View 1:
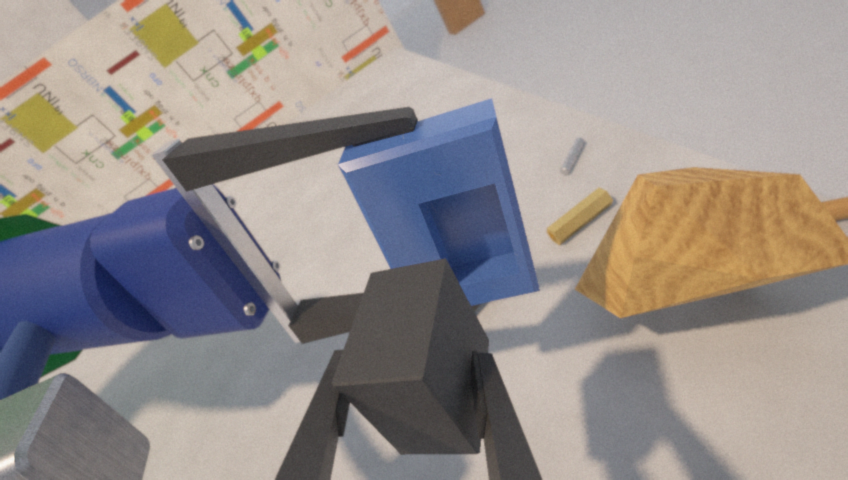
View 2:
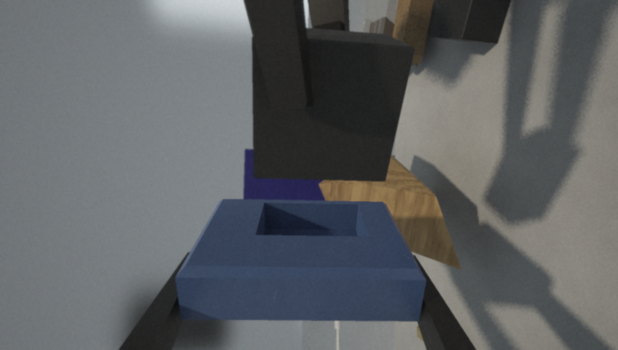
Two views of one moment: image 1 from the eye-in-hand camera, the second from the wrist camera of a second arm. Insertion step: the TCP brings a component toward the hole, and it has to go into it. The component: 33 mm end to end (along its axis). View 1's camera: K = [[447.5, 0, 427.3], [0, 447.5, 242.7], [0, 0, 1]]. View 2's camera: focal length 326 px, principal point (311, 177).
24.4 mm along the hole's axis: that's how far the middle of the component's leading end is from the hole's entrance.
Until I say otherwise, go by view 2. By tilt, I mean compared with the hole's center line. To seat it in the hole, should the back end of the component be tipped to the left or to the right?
left
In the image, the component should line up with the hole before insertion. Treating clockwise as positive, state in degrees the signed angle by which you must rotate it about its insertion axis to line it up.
+4°
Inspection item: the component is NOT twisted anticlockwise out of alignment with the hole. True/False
False
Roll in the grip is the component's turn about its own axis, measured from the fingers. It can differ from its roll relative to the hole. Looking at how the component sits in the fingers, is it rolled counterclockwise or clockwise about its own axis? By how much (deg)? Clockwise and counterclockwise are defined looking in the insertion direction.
counterclockwise, 26 degrees
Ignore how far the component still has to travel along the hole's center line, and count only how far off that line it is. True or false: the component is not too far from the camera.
True
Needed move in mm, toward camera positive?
-12.3 mm
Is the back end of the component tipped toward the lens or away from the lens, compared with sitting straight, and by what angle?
Toward the lens, 9°
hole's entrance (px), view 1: (471, 240)
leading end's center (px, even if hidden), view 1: (432, 306)
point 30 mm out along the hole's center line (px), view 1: (477, 310)
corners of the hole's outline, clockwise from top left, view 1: (418, 204), (494, 183), (520, 273), (452, 288)
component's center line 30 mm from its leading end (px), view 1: (412, 409)
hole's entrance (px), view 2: (311, 218)
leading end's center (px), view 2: (316, 161)
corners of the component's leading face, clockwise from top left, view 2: (260, 144), (365, 148), (382, 181), (255, 178)
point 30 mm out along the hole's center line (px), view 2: (314, 131)
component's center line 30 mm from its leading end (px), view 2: (327, 47)
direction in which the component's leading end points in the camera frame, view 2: [-0.08, 0.86, 0.50]
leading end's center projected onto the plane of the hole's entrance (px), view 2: (314, 237)
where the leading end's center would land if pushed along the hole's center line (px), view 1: (434, 250)
